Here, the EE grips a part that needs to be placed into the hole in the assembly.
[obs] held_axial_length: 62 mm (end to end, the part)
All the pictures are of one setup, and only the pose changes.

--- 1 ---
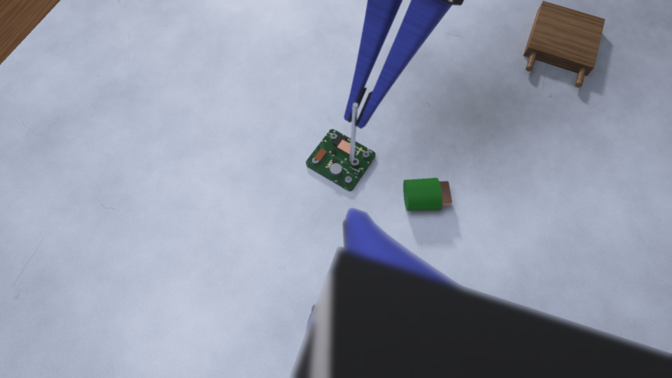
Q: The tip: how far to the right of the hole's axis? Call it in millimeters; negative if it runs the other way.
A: -2.1

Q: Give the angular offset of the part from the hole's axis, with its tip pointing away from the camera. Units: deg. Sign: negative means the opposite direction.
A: 2
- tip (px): (351, 159)
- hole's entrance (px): (354, 161)

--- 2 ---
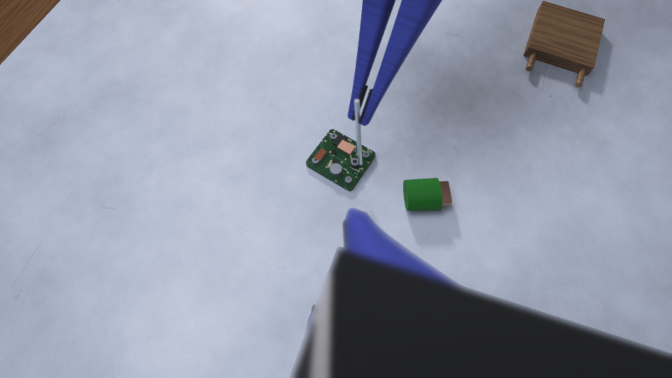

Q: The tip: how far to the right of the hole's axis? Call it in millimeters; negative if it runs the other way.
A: 3.5

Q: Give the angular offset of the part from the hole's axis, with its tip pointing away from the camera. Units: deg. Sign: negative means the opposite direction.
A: -2
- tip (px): (360, 163)
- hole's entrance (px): (354, 161)

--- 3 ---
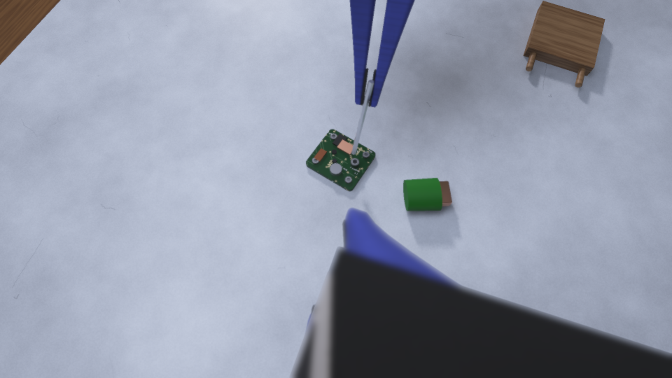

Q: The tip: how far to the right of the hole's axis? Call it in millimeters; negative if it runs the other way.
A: -1.4

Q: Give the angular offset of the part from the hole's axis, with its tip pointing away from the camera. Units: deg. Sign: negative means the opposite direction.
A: -8
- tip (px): (353, 153)
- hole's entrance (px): (354, 161)

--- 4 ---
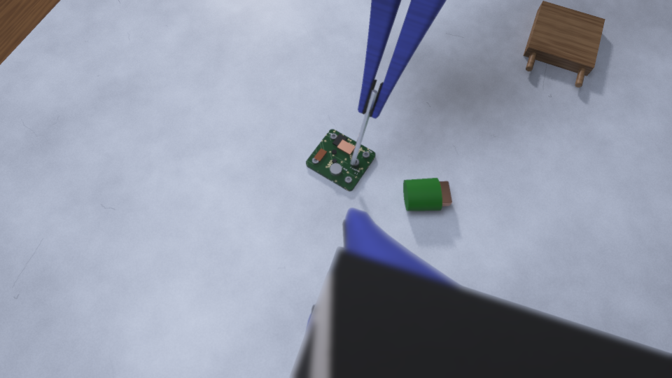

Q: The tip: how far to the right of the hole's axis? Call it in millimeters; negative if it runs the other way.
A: -1.5

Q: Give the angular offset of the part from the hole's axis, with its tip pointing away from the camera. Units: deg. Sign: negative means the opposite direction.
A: -12
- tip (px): (352, 163)
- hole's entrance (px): (354, 161)

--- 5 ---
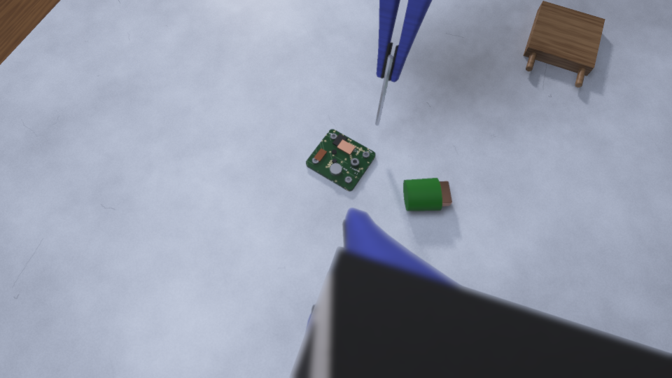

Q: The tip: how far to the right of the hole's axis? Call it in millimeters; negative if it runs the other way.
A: 10.8

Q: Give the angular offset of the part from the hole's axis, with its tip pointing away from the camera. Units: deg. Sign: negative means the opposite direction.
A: -2
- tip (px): (377, 124)
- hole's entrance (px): (354, 161)

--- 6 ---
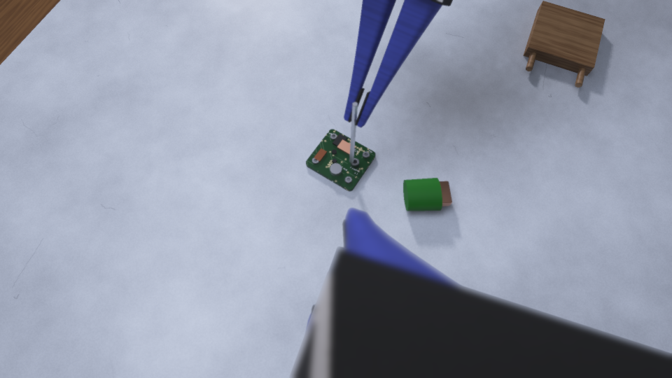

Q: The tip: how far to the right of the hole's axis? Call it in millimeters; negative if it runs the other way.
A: -2.2

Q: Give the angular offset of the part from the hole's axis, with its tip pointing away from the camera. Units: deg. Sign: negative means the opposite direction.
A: 0
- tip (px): (351, 161)
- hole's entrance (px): (354, 161)

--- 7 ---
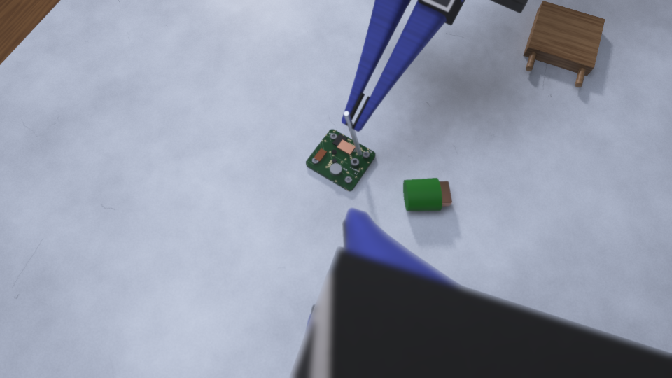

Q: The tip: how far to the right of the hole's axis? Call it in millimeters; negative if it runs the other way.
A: 2.6

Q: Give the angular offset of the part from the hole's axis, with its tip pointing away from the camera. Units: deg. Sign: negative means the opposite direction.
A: 10
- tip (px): (359, 153)
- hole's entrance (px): (354, 161)

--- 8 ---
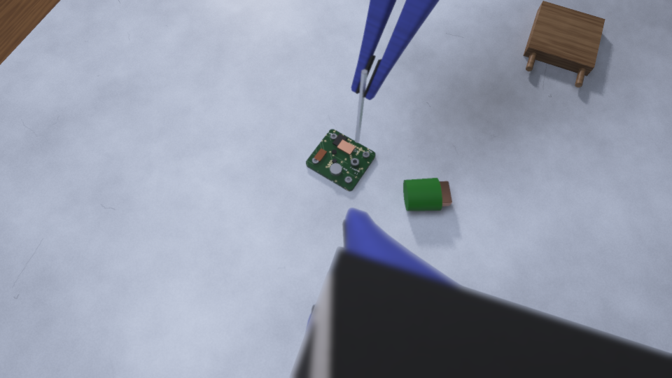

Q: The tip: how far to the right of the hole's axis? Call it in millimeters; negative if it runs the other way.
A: 0.0

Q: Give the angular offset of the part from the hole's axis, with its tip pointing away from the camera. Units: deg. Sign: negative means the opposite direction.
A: 0
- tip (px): (357, 140)
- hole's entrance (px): (354, 161)
